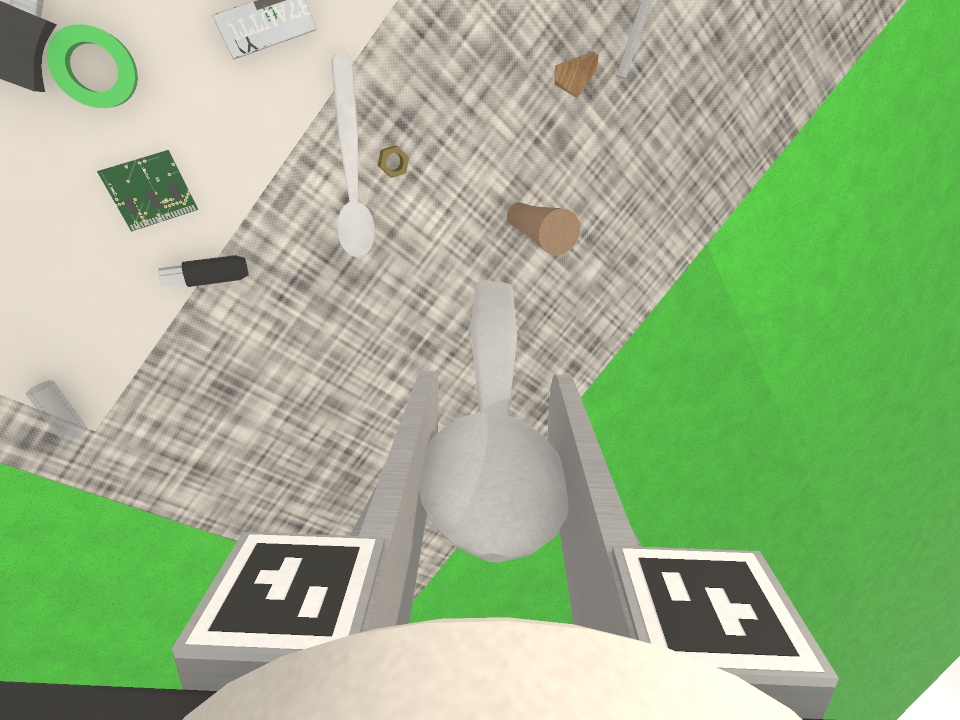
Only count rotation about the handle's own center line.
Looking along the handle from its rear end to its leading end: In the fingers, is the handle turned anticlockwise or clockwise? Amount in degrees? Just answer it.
clockwise, 4.6 deg
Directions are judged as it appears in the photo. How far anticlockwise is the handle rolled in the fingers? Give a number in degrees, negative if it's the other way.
-4.6
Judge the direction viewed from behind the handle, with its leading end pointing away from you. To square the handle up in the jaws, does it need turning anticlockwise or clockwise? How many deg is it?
anticlockwise, 4.6 deg
